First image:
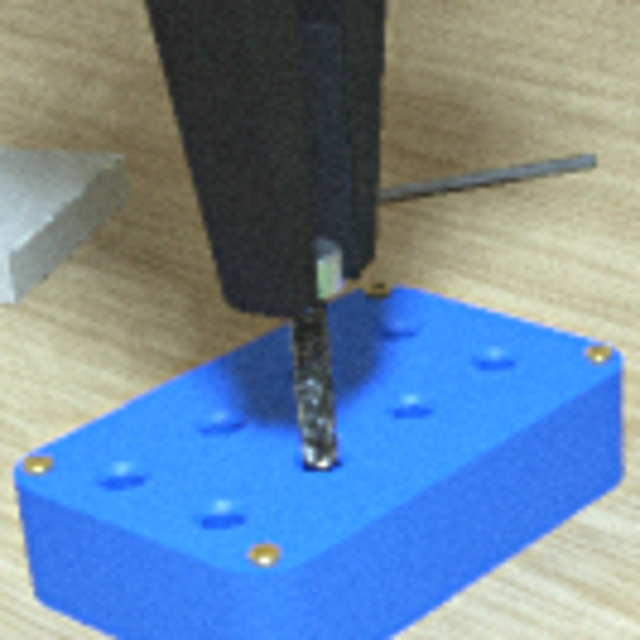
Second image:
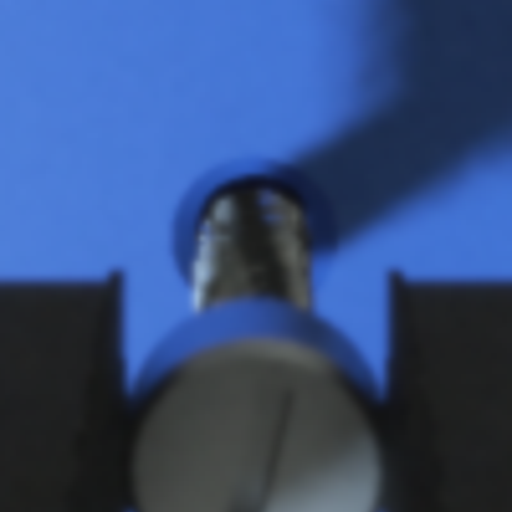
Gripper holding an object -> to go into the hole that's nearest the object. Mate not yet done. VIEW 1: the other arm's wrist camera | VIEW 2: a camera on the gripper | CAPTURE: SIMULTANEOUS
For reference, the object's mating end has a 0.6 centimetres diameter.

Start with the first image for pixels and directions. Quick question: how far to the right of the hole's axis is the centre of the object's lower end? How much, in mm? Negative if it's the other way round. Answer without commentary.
0
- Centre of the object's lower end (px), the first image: (321, 457)
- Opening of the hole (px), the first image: (320, 458)
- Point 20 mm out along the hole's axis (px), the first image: (309, 341)
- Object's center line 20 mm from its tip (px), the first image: (310, 340)
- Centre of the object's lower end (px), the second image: (254, 240)
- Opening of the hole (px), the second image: (254, 238)
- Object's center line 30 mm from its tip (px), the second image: (255, 433)
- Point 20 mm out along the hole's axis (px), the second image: (254, 357)
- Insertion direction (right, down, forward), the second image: [0.00, -0.18, 0.98]
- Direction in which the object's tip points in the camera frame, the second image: [0.00, -0.18, 0.98]
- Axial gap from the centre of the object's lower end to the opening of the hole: 0 mm
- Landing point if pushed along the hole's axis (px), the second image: (254, 239)
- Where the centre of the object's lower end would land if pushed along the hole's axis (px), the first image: (321, 458)

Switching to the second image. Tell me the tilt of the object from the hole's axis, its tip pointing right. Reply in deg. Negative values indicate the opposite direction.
-0.1

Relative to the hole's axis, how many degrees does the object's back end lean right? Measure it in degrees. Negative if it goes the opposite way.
0.1
